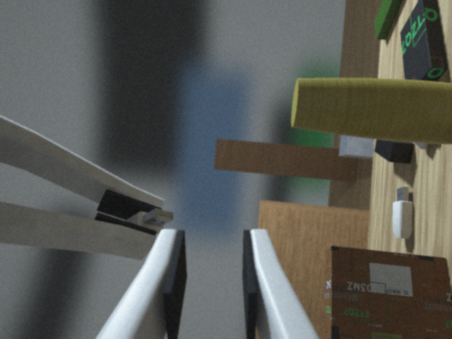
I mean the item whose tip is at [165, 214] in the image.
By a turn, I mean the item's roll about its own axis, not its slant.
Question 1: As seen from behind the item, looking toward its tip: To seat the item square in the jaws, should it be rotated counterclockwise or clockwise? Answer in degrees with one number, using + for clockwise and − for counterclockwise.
-16
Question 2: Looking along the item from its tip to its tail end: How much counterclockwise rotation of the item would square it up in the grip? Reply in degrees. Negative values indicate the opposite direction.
-16
